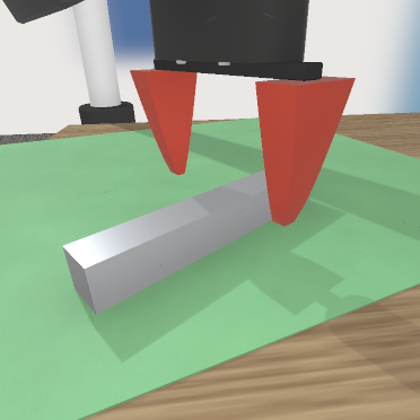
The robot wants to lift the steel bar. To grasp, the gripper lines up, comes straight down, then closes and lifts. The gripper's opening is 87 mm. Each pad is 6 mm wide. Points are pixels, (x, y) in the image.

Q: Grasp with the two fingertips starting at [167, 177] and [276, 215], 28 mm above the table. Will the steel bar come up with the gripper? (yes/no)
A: no
